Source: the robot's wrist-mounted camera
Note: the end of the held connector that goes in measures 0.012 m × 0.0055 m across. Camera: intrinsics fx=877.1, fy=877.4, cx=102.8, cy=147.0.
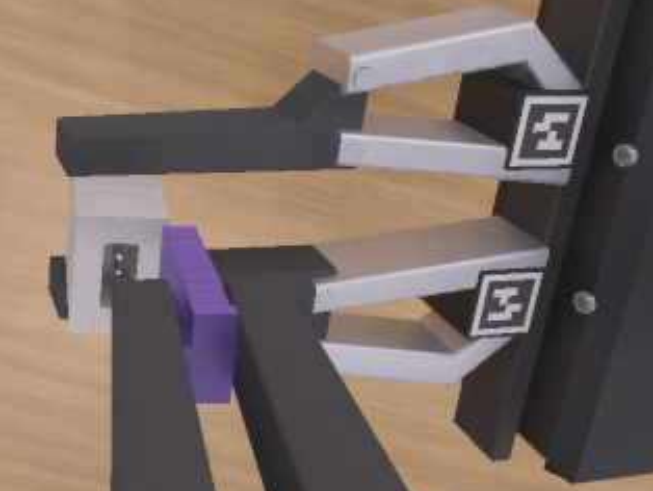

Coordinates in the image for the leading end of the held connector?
[176, 259]
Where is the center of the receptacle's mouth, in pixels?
[119, 276]
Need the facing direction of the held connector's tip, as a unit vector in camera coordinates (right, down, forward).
[-0.09, -0.35, 0.93]
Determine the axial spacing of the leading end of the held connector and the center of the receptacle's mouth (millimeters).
11 mm
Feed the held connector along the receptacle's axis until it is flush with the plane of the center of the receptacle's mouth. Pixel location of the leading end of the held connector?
[167, 230]
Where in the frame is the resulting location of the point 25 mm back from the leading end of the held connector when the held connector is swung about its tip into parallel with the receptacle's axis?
[202, 344]
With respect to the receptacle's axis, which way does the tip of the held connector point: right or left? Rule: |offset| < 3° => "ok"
ok
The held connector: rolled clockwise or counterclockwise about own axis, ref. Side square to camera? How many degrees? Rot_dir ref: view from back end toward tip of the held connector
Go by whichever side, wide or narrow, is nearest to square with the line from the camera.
clockwise, 22°
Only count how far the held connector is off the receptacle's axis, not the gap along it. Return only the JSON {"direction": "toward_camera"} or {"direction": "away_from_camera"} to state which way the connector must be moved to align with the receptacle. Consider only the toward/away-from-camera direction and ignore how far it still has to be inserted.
{"direction": "away_from_camera"}
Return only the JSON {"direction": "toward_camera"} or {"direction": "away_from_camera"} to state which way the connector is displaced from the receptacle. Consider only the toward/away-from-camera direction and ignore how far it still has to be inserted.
{"direction": "toward_camera"}
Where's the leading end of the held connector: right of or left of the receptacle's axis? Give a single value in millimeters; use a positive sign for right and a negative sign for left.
10
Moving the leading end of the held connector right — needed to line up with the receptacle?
no
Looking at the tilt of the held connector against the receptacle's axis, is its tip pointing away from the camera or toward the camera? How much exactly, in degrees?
toward, 2°
